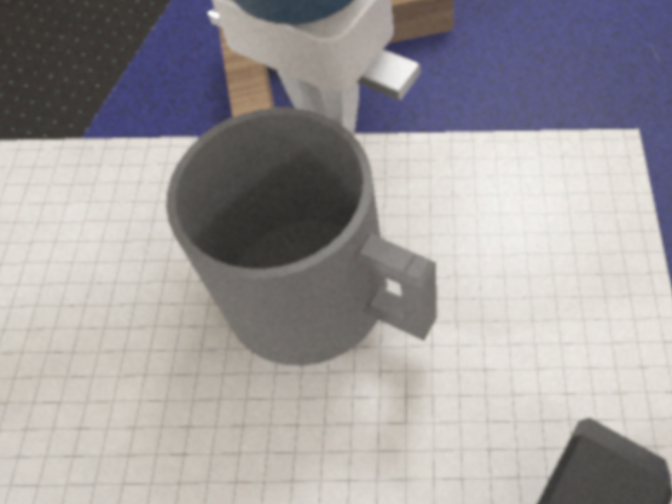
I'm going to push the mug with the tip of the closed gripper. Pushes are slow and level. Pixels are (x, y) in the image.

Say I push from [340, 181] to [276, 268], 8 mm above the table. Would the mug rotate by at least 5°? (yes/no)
yes
